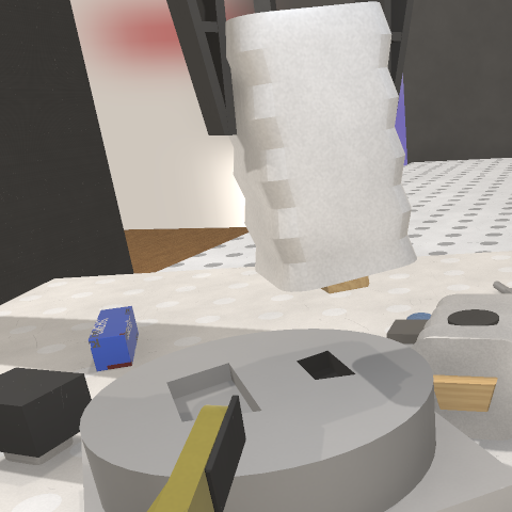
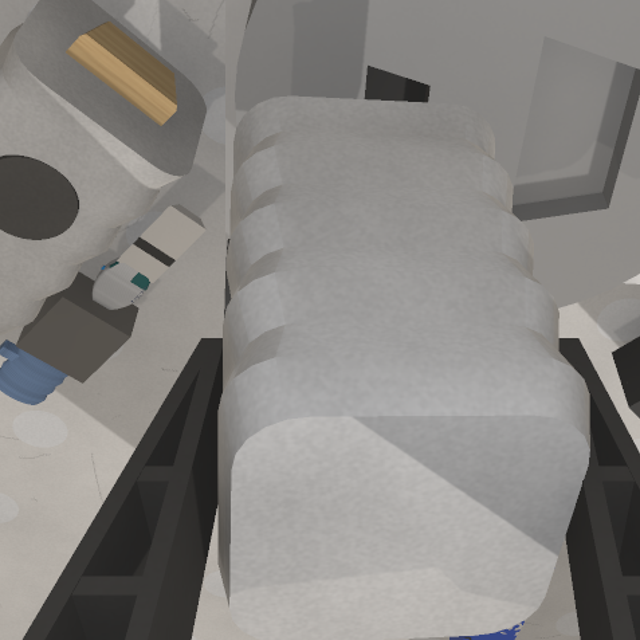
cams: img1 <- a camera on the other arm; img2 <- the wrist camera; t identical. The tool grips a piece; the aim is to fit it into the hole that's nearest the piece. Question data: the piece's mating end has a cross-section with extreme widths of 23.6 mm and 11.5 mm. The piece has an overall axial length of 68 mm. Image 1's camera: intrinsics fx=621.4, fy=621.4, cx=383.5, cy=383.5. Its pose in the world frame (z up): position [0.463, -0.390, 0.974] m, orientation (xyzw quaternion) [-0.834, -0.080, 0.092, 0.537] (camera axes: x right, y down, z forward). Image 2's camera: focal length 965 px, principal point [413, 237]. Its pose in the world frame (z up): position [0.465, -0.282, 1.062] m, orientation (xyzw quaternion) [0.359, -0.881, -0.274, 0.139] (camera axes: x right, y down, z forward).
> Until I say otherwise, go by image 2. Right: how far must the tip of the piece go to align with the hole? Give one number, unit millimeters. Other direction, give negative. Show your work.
Tip at [357, 195], hole at [393, 125]
Gap along the axis ≈ 25.1 mm
Pushed straight in, it lands at [357, 121]
Its miss has a component of 36.2 px left
Scale that way ≈ 5.32 px/mm
Offset = 36.2 / 5.32 = 6.8 mm
=> +6.8

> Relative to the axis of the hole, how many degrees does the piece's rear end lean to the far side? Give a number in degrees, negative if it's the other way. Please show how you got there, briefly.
Tip at [357, 195]
50 mm back along its center line: [386, 415]
If it were straight, that would be at [357, 414]
The difference has a component of 3.1 px to the far side
At about 5.64 px/mm, that's 3.1 / 5.64 = 0.5 mm
Its rear end leans asin(0.5 / 50) = 1° that way, so its tip points to the near side
=> +1

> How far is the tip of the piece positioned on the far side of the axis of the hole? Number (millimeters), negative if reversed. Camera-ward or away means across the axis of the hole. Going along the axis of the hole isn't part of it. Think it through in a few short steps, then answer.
Image 2: tip at [357, 195], hole at [393, 125]
Image 1: tip at [336, 283], hole at [323, 365]
Let g be the gap along the axis, d the offset away from image 2's camera, and s the offset to the right in image 2
s ≈ -6.8 mm
In image 2 it looks 11.1 mm out along the axis: 0.49 g + 0.87 d + 0.03 s = 11.1
In image 1 it looks 24.0 mm out along the axis: 0.93 g + 0.34 d - 0.15 s = 24.0
Solving: g = 25.1 mm, d = -1.2 mm
=> -1.2

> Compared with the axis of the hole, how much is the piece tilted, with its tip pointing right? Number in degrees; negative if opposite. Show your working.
Tip at [357, 195]
50 mm back along its center line: [386, 415]
If it were straight, that would be at [357, 414]
The difference has a component of 28.8 px right
At about 8.01 px/mm, that's 28.8 / 8.01 = 3.6 mm
Its rear end leans asin(3.6 / 50) = 4° that way, so its tip points left
=> -4
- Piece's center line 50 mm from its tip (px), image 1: [304, 100]
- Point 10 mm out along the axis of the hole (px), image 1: [320, 335]
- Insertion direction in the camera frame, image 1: [0.07, 0.91, 0.41]
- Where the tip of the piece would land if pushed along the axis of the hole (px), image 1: [344, 361]

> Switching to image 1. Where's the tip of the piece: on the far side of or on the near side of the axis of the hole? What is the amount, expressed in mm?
Far side, 2.0 mm
